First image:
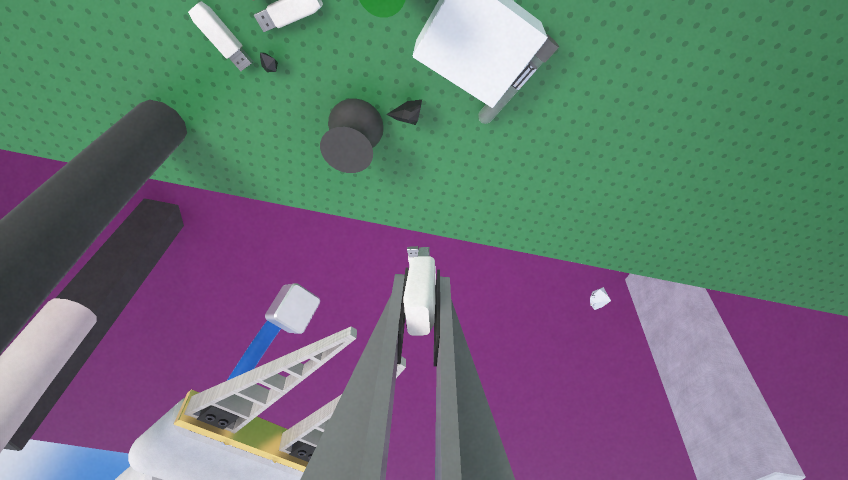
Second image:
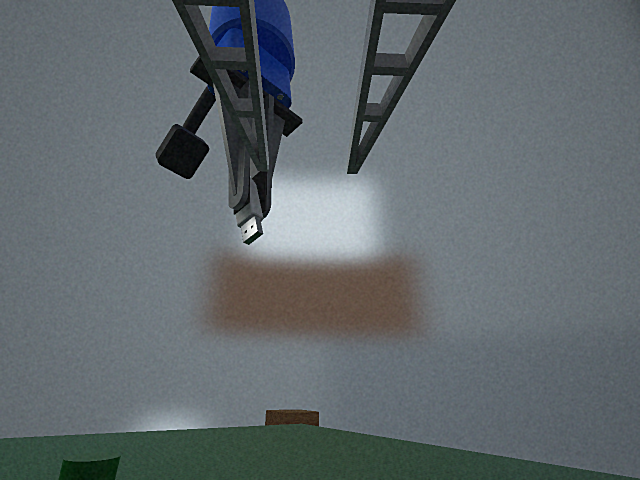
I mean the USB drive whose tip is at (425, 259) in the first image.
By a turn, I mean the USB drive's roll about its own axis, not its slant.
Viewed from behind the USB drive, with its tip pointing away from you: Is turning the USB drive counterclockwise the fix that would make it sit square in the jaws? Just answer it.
no
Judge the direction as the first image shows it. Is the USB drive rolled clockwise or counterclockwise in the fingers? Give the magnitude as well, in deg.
7 degrees counterclockwise
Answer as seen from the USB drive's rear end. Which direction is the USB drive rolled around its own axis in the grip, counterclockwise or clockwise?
counterclockwise
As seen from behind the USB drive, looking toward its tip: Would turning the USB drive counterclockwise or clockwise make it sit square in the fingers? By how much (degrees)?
7 degrees clockwise
